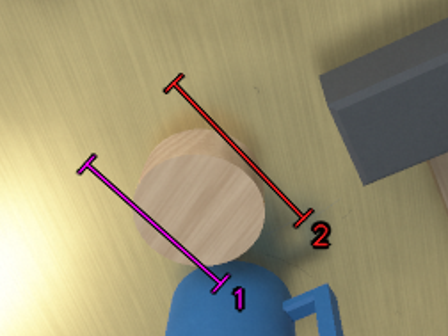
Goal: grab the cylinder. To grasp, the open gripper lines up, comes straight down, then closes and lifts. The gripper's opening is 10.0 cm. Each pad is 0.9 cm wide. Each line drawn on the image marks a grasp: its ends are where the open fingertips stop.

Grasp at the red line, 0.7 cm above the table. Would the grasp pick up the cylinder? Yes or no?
No
